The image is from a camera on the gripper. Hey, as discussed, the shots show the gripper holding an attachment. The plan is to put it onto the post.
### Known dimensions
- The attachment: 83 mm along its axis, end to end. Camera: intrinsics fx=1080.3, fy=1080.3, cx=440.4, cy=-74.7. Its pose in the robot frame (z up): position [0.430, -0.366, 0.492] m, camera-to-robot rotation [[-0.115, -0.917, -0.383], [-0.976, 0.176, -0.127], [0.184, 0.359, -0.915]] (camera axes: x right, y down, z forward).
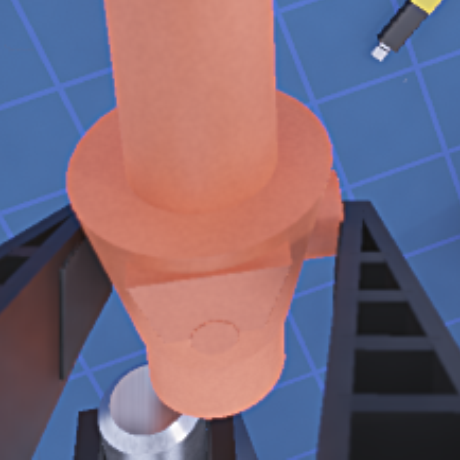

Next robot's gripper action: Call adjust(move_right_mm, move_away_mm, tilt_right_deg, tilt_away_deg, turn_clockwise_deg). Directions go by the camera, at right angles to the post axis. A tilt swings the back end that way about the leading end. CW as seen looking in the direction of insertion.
adjust(-11.5, -1.9, -1, -5, 0)
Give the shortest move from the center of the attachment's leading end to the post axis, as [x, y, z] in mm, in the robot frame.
[0.7, 11.1, 3.2]
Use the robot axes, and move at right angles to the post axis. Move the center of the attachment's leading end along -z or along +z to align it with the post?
+z
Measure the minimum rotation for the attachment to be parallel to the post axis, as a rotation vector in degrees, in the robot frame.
[-1, -5, 0]
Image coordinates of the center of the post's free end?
(149, 399)
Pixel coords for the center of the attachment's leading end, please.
(217, 360)
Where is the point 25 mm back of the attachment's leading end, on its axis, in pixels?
(209, 252)
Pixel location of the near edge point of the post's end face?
(153, 434)
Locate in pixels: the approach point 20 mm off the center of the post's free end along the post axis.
(137, 324)
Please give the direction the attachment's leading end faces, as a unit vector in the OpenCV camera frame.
[-0.05, 0.87, 0.49]
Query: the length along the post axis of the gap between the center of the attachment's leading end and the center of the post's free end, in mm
3.3 mm
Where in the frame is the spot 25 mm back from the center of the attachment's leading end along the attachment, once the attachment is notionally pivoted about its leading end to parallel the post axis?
(208, 263)
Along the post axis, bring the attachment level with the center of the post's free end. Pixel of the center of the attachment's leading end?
(219, 372)
